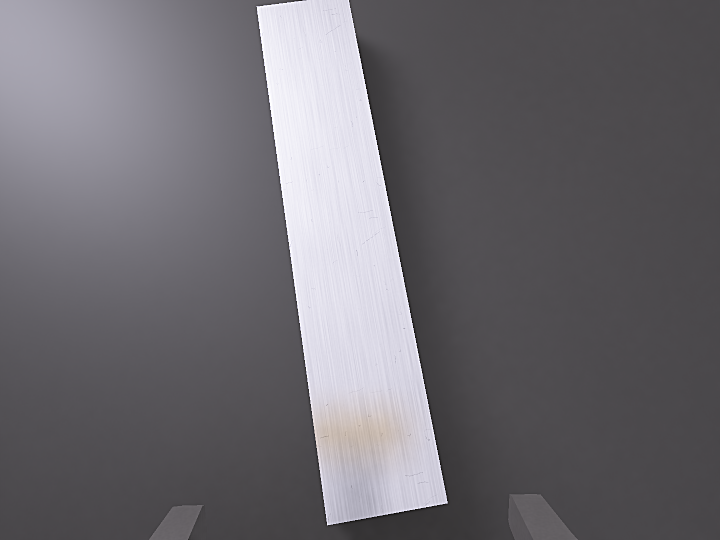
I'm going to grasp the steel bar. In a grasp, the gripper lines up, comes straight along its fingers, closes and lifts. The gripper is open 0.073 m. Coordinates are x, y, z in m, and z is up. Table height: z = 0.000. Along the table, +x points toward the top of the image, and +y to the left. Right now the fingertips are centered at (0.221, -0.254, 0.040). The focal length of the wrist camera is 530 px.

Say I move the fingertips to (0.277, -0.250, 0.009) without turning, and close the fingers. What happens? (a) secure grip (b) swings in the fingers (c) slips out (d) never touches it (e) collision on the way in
b

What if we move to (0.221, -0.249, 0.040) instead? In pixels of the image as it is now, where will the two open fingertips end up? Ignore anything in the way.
(185, 517) and (488, 507)

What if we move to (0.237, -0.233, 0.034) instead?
(137, 445) and (417, 436)
